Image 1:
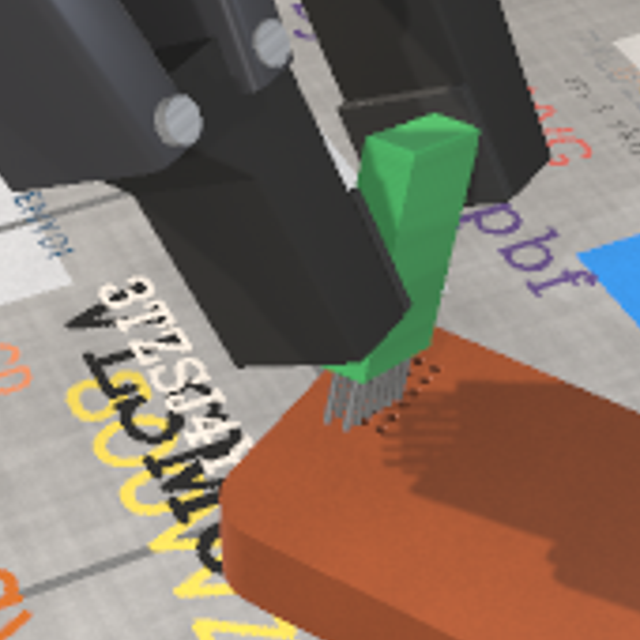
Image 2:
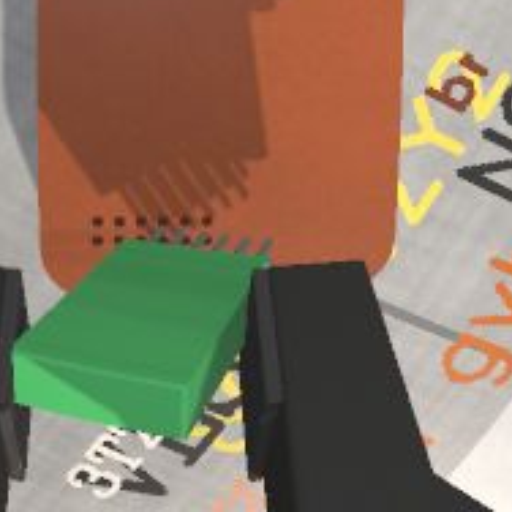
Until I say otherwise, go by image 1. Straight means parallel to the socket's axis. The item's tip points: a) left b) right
a
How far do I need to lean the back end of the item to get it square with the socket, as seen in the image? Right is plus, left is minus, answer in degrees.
-9°
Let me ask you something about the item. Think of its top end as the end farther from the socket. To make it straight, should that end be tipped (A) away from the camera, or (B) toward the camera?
B
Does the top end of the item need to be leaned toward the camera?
Yes
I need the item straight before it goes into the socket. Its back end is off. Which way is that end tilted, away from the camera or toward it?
Away from the camera.
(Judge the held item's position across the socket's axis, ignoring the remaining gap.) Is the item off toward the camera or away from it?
toward
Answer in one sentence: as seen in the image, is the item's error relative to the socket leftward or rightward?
Its error is leftward.
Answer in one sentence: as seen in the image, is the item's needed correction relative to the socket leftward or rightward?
Its needed correction is rightward.
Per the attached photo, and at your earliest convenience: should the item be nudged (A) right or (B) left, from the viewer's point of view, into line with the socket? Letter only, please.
A
